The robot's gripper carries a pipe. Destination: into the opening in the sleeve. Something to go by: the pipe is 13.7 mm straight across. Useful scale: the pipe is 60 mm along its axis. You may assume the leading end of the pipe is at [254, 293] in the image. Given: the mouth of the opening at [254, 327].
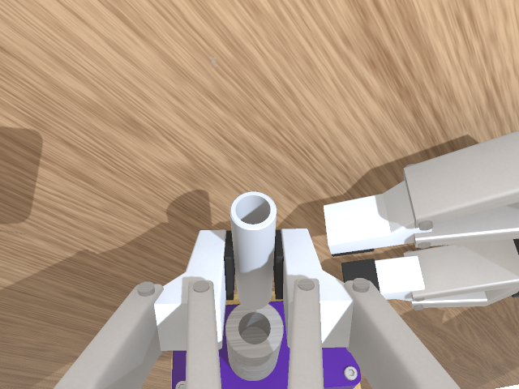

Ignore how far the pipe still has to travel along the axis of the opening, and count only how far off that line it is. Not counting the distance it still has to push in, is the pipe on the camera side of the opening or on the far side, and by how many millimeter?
On the far side, 5.0 mm.

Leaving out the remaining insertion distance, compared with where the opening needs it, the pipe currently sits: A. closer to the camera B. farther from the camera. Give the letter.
B

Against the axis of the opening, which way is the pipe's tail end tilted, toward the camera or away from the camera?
away

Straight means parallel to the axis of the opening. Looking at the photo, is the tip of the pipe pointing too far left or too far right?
It's pointing too far right.

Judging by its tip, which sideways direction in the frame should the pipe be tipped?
Left

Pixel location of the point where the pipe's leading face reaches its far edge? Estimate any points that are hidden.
[255, 277]

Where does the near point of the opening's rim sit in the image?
[253, 344]

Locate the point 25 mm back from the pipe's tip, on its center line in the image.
[254, 264]

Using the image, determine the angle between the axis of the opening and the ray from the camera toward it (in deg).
17.5°

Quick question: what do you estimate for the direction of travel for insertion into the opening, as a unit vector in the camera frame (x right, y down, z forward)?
[-0.03, 0.56, 0.83]

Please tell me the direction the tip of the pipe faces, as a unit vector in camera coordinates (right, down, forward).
[0.00, 0.59, 0.80]

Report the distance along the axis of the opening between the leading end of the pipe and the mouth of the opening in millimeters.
27.8 mm

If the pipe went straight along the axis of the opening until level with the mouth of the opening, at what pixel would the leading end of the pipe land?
[253, 316]
